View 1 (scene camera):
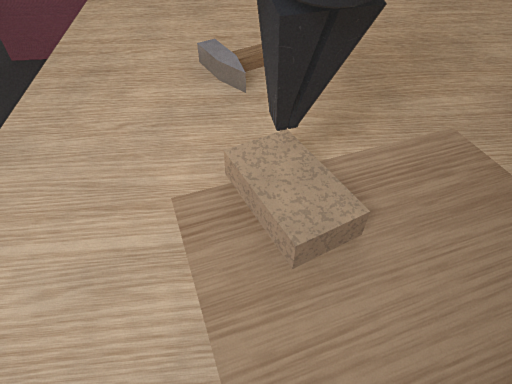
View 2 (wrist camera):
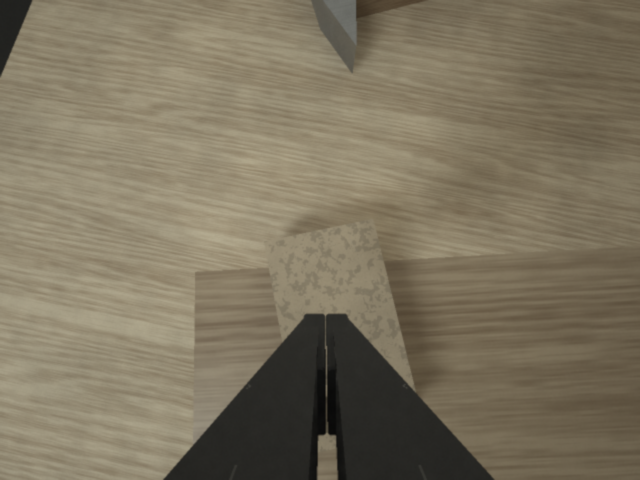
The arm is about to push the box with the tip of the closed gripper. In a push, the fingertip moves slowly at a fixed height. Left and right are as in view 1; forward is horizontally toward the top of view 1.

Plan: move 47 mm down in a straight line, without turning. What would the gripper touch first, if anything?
Nothing
